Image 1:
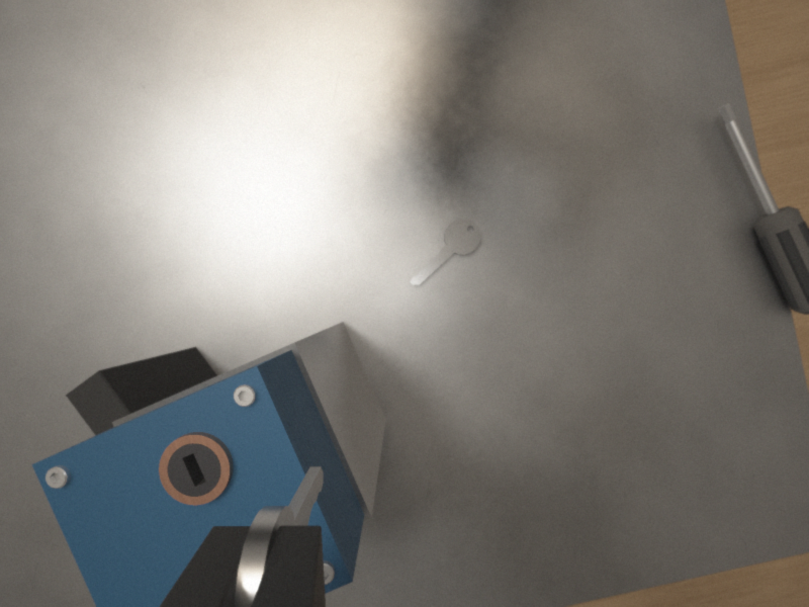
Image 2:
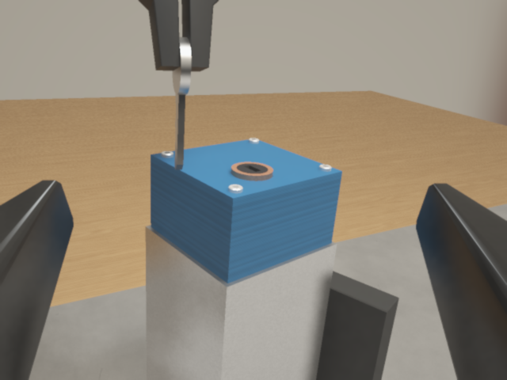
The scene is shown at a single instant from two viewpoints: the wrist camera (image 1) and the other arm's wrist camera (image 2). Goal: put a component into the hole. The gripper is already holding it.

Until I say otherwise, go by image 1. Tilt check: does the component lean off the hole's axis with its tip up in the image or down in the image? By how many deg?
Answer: 0 degrees
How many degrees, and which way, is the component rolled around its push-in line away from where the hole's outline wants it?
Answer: 23° clockwise.
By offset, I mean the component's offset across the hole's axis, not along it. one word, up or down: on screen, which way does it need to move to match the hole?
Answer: up
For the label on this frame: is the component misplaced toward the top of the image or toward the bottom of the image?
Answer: Bottom
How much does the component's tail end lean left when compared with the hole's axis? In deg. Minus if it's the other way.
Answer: 1
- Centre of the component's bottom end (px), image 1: (318, 477)
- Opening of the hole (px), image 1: (194, 470)
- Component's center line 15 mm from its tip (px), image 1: (304, 504)
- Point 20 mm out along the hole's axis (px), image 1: (150, 506)
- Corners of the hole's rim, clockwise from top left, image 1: (182, 458), (193, 453), (206, 481), (195, 486)
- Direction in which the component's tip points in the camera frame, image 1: [0.01, -0.03, 1.00]
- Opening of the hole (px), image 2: (252, 168)
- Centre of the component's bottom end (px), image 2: (178, 168)
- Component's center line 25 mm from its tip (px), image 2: (180, 107)
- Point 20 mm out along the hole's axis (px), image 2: (255, 121)
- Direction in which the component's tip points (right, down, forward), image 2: [-0.08, 0.93, 0.35]
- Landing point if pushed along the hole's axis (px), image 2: (178, 169)
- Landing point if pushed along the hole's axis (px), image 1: (318, 477)
